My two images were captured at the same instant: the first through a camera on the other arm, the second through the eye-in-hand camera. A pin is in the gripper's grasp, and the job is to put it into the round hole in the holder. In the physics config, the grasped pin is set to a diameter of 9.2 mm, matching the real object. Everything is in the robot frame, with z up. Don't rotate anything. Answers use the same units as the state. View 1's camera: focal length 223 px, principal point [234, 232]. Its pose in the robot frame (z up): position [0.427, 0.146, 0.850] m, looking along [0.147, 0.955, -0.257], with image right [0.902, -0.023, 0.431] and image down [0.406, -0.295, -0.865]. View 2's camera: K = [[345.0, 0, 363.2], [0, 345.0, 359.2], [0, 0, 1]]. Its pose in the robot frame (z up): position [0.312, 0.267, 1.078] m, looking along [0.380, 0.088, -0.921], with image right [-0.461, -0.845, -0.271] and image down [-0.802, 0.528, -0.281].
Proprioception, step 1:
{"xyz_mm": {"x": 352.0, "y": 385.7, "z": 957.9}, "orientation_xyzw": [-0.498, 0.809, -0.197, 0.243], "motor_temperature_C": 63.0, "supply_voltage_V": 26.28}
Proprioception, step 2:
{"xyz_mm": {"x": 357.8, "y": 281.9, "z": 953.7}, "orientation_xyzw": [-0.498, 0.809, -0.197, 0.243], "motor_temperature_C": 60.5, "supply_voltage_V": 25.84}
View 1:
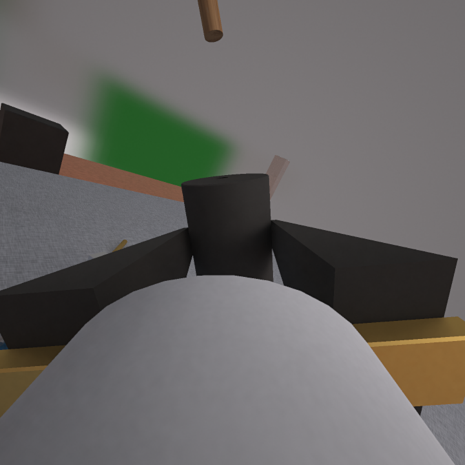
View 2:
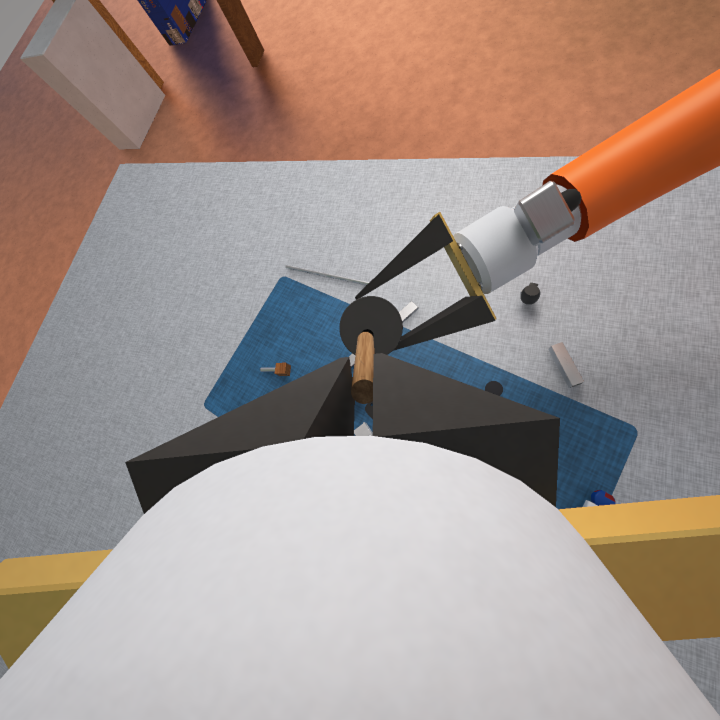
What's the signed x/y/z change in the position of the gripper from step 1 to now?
{"x": 5.8, "y": -103.8, "z": -4.2}

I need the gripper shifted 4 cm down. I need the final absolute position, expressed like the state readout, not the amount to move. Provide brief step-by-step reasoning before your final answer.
Now at {"x": 357.8, "y": 281.9, "z": 953.7}
Move by {"x": 0.0, "y": 0.0, "z": -40.0}
x: 357.8 + 0.0 = 357.8
y: 281.9 + 0.0 = 281.9
z: 953.7 - 40.0 = 913.7
So: {"x": 357.8, "y": 281.9, "z": 913.7}
